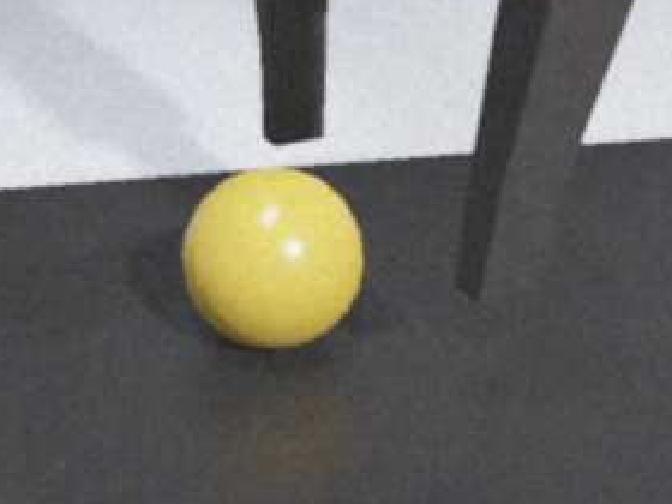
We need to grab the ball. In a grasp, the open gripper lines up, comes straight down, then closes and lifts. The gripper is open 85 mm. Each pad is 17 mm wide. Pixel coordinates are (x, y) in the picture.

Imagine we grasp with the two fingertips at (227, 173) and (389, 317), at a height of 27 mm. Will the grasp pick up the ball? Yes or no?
Yes
